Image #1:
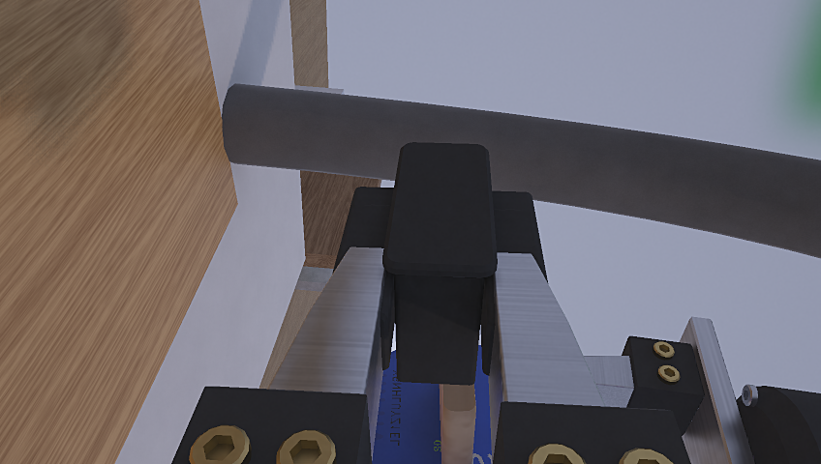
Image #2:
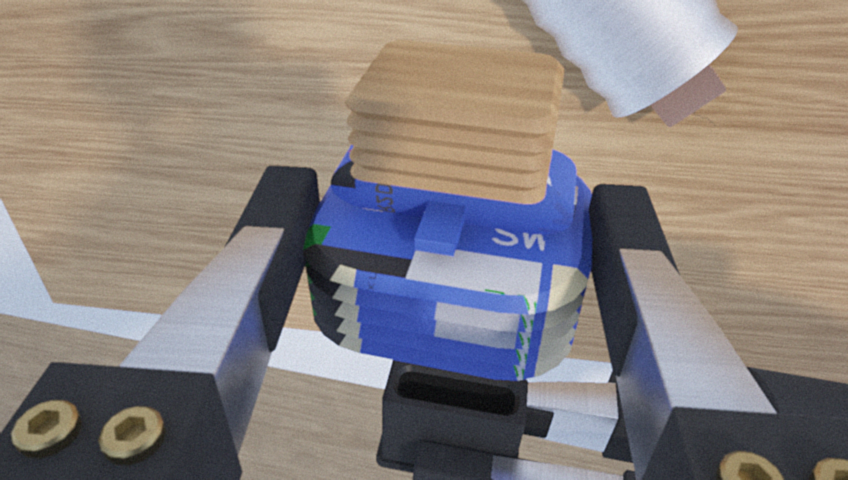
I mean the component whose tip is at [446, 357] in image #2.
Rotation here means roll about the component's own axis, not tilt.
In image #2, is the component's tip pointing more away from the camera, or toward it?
away
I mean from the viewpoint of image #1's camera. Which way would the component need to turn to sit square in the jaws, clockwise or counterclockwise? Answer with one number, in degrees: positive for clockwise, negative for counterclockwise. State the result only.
9
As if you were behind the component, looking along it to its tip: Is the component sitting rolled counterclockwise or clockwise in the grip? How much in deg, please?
9° clockwise
